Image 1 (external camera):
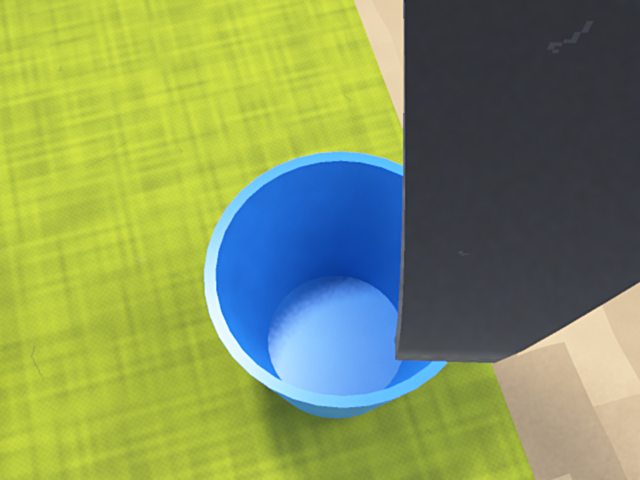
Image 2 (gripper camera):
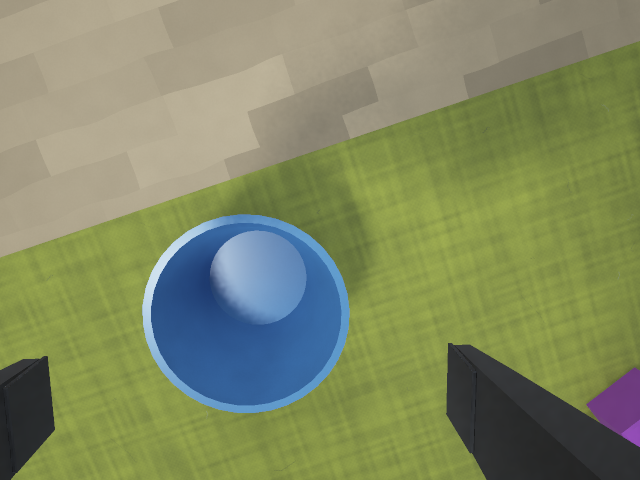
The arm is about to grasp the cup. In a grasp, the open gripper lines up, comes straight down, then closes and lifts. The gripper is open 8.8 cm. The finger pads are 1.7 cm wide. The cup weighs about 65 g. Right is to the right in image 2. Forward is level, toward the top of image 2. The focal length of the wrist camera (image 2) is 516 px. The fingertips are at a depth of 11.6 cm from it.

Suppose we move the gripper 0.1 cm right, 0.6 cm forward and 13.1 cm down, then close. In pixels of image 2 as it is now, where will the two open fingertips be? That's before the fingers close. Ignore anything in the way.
(181, 255) and (367, 251)

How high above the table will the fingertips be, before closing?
4.9 cm

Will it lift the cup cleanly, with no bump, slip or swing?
No.

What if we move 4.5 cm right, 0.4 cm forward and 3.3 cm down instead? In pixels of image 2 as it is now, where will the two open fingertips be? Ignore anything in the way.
(264, 323) and (564, 314)

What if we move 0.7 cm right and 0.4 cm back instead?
(85, 408) and (476, 393)
